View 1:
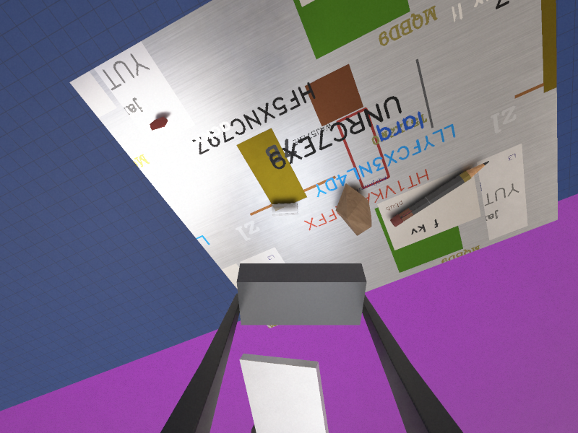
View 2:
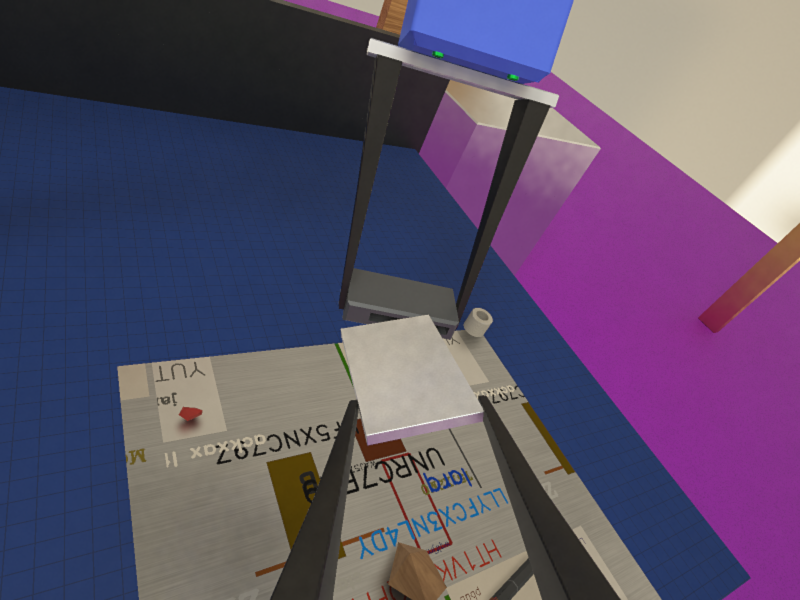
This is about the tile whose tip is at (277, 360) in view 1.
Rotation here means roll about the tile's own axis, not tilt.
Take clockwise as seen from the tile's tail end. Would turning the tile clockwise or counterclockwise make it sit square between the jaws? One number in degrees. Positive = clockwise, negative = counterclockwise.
1

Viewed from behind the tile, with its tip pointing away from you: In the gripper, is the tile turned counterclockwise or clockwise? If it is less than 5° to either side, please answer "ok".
ok

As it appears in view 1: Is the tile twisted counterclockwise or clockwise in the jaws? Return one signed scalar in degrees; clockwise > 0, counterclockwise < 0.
1
